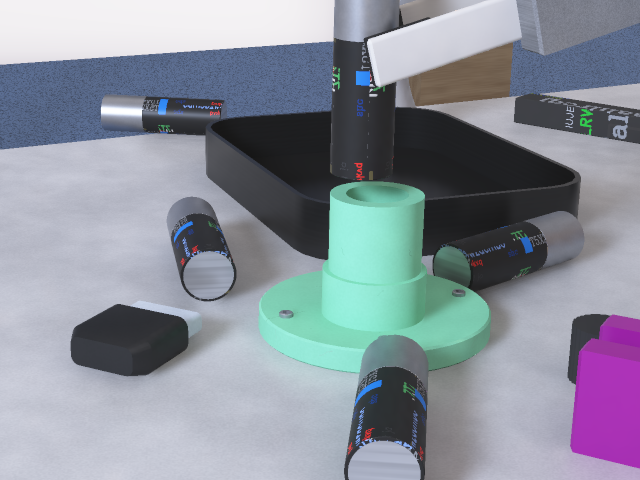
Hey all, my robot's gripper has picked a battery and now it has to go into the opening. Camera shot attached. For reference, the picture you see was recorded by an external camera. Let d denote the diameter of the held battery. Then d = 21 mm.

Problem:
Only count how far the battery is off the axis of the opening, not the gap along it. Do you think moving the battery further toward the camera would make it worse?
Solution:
Yes

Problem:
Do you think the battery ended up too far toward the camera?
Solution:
Yes

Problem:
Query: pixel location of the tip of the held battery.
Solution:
(361, 172)

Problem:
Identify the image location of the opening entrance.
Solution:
(377, 193)

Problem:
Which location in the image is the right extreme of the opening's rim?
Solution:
(408, 195)

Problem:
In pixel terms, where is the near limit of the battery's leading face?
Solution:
(360, 181)

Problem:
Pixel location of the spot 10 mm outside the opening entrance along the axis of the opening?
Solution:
(378, 165)

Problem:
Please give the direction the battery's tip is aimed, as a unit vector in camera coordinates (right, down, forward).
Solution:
[-0.02, 0.95, 0.32]

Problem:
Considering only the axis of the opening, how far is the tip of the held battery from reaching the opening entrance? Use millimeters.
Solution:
8 mm

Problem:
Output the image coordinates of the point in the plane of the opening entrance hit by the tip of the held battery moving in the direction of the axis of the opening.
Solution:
(360, 195)
